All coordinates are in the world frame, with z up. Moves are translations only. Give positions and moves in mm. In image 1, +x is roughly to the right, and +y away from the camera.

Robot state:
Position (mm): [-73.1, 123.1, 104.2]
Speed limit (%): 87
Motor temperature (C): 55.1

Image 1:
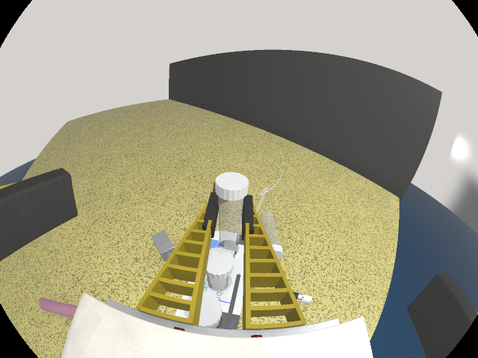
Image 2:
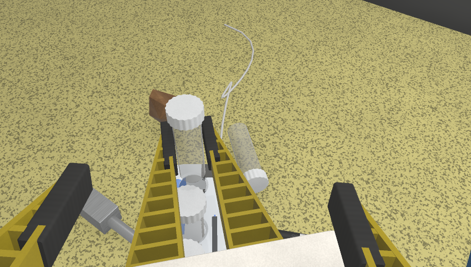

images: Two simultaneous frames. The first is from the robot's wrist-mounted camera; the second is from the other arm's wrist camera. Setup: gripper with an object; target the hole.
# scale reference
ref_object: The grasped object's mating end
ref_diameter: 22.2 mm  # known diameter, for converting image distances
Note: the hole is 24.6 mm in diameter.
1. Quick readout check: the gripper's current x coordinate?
-73.1 mm
